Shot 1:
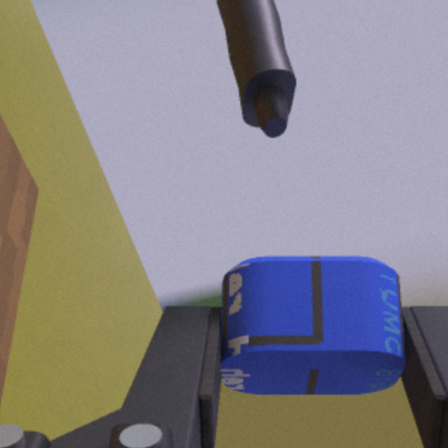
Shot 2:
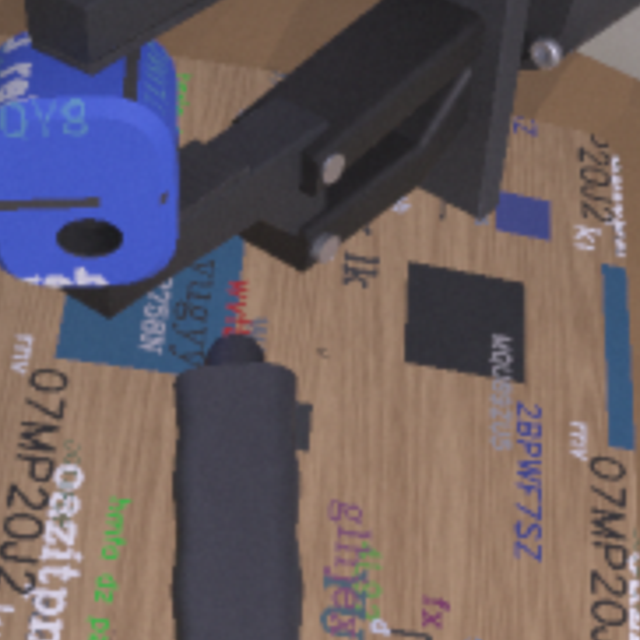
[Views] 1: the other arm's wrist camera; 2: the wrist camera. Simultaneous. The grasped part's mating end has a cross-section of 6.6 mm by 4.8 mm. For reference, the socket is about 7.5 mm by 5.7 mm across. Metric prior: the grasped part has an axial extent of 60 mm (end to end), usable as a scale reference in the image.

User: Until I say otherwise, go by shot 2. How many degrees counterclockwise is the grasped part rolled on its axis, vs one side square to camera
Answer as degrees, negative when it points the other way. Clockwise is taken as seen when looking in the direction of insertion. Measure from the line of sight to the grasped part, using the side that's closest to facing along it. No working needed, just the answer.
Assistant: +6

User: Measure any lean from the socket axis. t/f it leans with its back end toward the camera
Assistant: false

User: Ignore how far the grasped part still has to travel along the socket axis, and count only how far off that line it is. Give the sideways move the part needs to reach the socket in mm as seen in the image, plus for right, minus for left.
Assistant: -17 mm

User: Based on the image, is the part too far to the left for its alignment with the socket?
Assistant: No

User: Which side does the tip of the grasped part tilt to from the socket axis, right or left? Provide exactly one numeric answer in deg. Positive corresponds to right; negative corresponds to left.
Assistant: -1

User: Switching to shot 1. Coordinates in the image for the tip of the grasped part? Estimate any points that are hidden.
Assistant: (275, 128)

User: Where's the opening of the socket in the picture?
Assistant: (278, 279)

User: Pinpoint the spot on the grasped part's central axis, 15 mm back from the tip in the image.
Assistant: (256, 51)

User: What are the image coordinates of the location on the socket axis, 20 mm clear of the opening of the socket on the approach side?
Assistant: (277, 175)

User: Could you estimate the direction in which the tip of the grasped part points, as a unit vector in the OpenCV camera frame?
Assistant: [0.19, 0.91, -0.36]

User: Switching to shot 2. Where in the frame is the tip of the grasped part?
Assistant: (235, 343)

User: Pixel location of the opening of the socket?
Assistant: (89, 238)

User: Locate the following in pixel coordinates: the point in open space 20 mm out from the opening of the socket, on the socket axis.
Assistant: (78, 358)

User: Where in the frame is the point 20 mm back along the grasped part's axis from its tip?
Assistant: (236, 504)

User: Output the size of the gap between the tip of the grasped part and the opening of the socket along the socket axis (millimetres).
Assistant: 17

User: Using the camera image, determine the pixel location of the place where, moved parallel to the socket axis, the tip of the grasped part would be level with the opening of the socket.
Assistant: (234, 240)

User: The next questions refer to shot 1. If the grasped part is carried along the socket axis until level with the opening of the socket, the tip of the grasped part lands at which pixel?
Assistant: (276, 228)
